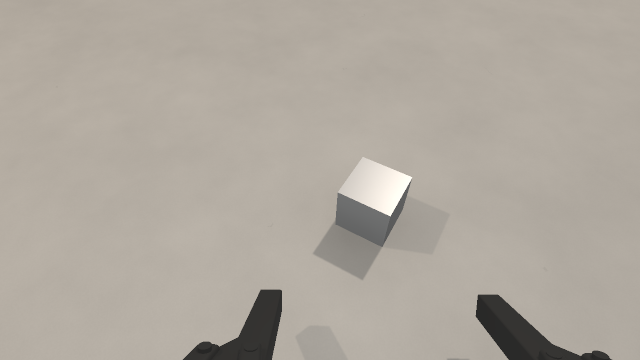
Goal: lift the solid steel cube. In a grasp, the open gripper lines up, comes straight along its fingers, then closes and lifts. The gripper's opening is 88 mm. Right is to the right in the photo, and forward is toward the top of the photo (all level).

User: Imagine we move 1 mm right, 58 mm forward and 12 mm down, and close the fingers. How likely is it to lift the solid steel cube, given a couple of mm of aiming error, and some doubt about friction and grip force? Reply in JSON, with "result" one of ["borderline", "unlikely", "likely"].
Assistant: {"result": "likely"}
